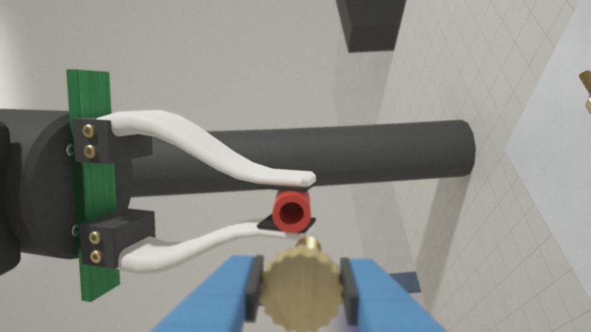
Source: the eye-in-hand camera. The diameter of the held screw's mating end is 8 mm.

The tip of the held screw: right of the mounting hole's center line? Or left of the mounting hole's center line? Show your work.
Tip at [308, 248], mounting hole at [291, 214]
Gap along the axis ≈ 24.4 mm
Pushed straight in, it lands at [307, 224]
Its miss has a component of 15.6 px right
Scale that way ≈ 2.89 px/mm
Offset = 15.6 / 2.89 = 5.4 mm
=> right

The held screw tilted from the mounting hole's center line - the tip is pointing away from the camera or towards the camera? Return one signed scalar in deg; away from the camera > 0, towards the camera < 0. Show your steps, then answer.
Tip at [308, 248]
20 mm back along its center line: [303, 276]
If it were straight, that would be at [309, 276]
The difference has a component of 0.1 px towards the camera
At about 3.83 px/mm, that's 0.1 / 3.83 = 0.0 mm
Its tail end leans asin(0.0 / 20) = 0° that way
=> 0

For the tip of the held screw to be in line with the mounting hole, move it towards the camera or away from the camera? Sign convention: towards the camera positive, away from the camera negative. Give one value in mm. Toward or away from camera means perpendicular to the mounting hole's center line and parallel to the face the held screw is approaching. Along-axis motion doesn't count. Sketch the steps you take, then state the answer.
Tip at [308, 248], mounting hole at [291, 214]
Gap along the axis ≈ 24.4 mm
Pushed straight in, it lands at [307, 224]
Its miss has a component of 9.9 px away from the camera
Scale that way ≈ 2.79 px/mm
Offset = 9.9 / 2.79 = 3.5 mm
=> 3.5

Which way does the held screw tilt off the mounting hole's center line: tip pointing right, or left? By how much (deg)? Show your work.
Tip at [308, 248]
20 mm back along its center line: [303, 276]
If it were straight, that would be at [309, 276]
The difference has a component of 6.0 px left
At about 4.06 px/mm, that's 6.0 / 4.06 = 1.5 mm
Its tail end leans asin(1.5 / 20) = 4° that way, so its tip points right
=> right, 4°

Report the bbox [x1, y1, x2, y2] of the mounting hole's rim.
[279, 201, 304, 226]

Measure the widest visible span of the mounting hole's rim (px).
25 px

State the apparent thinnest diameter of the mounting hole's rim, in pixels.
24 px

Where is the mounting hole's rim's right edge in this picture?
[304, 214]

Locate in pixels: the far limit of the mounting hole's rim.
[291, 226]

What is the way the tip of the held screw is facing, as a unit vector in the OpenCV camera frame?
[0.09, -0.16, 0.98]

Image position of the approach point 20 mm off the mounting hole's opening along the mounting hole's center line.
[290, 232]
